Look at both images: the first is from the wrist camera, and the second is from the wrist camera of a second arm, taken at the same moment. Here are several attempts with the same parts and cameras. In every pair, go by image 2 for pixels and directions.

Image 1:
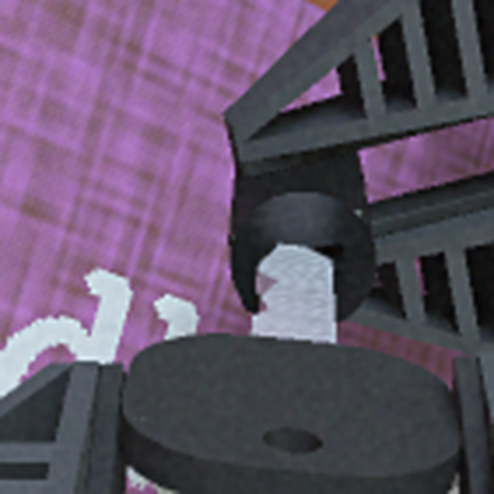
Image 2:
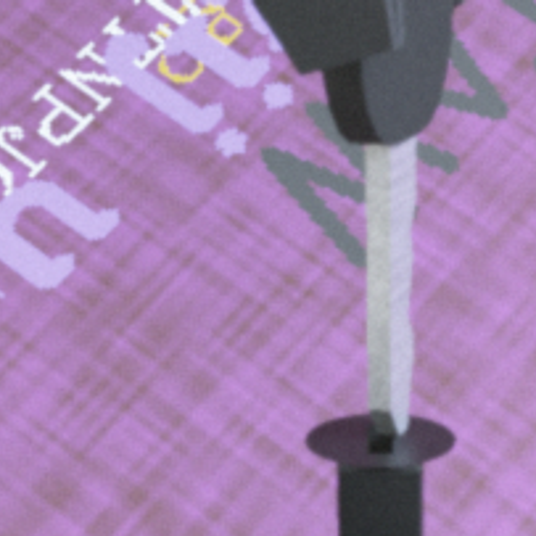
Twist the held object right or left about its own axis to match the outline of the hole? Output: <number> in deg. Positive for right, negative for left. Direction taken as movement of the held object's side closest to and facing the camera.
18
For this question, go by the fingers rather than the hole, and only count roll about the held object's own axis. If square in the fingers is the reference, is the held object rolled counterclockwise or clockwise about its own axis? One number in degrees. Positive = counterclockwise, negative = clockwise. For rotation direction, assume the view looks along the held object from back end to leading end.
-7
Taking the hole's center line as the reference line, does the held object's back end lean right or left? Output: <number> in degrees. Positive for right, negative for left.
0
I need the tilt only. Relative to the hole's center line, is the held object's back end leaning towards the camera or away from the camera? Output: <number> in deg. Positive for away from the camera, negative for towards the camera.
0
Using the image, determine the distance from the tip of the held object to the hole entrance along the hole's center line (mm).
0.5

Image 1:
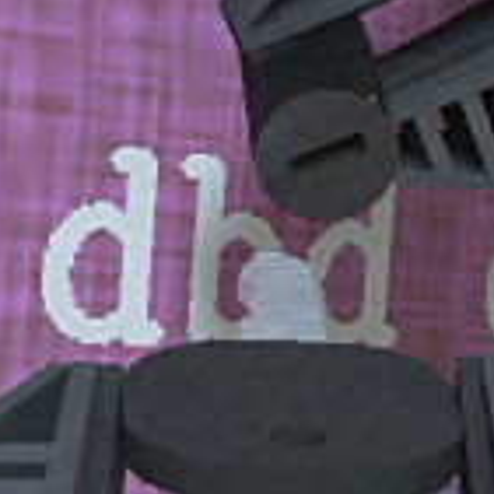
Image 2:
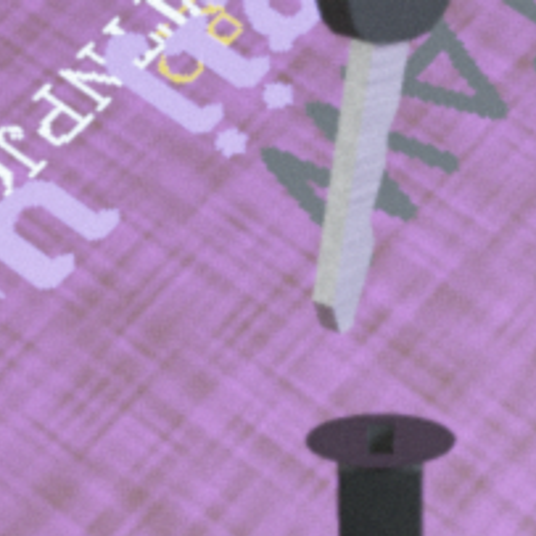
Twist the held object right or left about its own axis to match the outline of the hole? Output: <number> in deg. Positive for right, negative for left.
25
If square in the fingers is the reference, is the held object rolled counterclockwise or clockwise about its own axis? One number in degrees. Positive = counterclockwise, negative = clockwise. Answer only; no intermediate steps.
-4
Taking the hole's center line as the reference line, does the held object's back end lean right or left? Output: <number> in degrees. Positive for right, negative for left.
10
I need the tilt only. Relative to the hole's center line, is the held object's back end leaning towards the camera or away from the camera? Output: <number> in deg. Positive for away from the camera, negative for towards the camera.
-4
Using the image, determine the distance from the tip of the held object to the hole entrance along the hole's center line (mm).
7.4

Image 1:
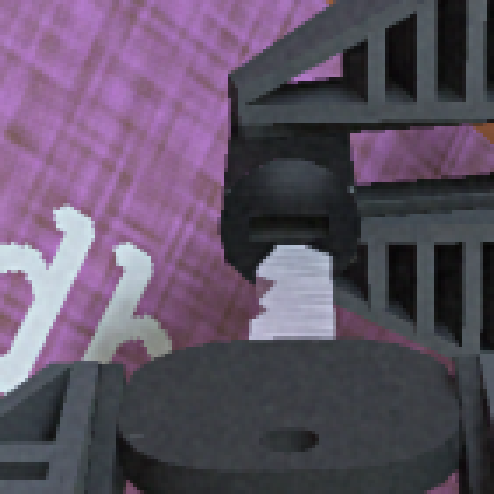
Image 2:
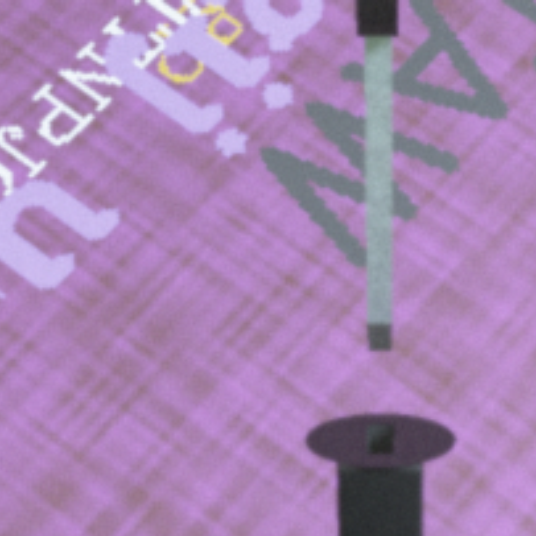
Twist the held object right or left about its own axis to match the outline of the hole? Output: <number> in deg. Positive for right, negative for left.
0
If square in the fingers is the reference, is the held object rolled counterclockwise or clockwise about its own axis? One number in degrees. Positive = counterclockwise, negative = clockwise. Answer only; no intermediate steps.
0
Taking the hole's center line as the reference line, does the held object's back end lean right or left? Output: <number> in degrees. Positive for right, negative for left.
0
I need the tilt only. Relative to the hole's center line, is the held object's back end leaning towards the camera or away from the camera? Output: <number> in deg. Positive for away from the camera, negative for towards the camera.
0
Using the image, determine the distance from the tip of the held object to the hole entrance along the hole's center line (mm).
8.1

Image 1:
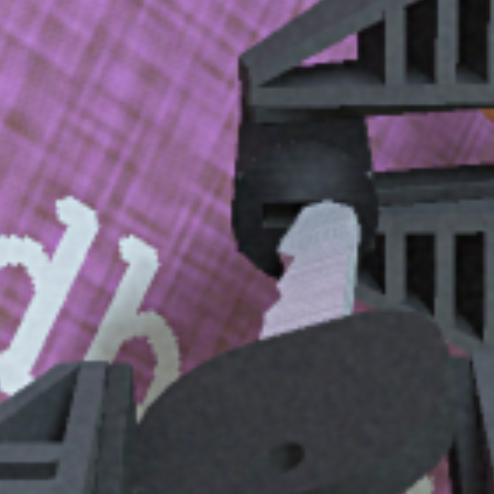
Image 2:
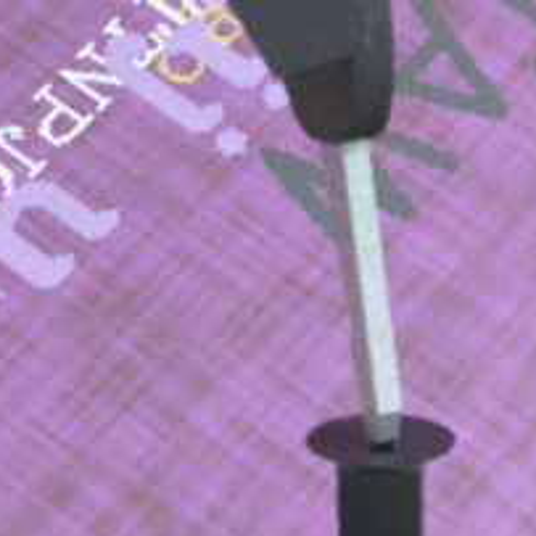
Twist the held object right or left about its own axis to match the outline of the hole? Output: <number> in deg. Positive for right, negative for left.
-18
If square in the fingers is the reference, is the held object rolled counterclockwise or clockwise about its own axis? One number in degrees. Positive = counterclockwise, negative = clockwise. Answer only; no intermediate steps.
19
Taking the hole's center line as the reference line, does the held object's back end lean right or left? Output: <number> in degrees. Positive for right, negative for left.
-7
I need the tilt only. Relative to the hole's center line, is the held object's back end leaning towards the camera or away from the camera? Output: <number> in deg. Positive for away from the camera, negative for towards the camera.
4
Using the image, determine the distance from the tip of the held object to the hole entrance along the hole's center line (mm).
0.7

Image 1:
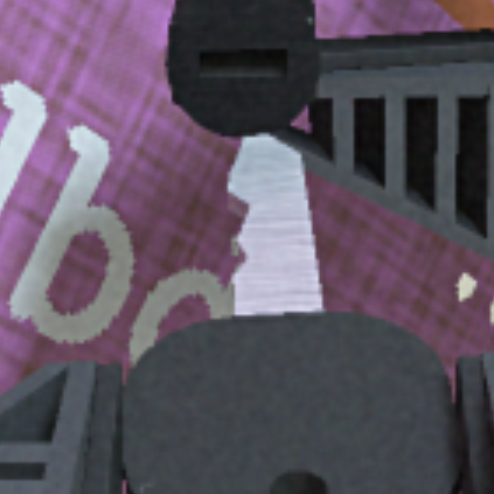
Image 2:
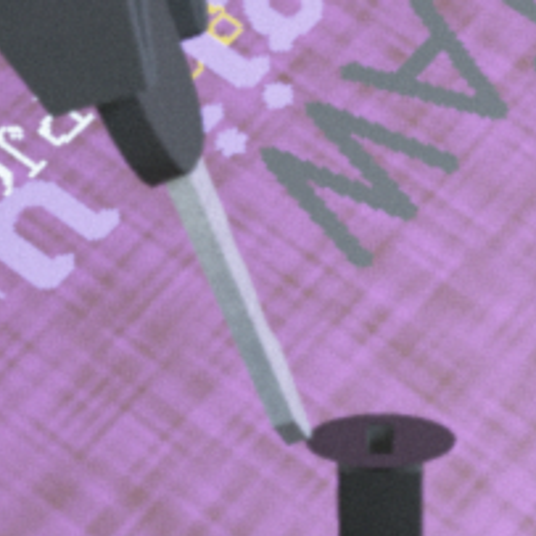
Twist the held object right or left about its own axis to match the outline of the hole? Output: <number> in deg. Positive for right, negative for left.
0
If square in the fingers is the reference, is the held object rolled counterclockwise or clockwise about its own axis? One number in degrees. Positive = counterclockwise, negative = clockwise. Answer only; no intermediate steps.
-1
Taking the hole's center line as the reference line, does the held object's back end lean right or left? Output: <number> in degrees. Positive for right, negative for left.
-20
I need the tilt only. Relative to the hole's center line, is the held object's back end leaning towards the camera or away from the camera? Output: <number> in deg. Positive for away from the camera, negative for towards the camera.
-4
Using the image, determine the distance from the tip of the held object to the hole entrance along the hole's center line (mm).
0.6

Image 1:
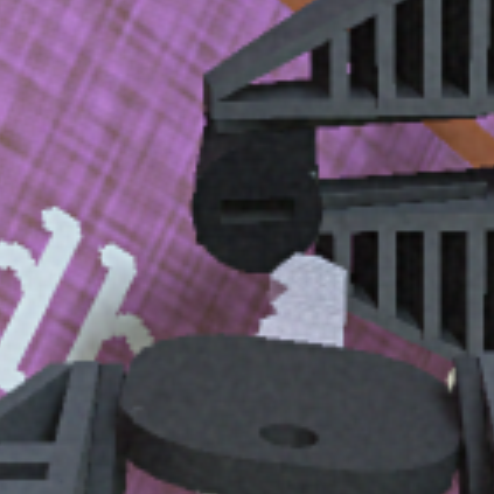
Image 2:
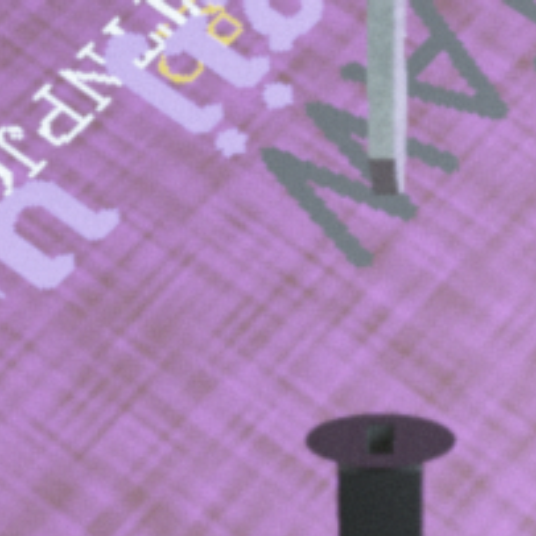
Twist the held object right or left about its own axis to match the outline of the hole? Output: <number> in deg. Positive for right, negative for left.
8
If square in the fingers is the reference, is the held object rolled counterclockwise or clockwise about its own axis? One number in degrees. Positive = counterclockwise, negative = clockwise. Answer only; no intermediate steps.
-8
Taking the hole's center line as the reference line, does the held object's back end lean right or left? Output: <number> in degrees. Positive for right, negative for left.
0
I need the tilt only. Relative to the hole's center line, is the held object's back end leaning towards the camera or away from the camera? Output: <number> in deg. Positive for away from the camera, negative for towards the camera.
2
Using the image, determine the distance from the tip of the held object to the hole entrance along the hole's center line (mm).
21.4
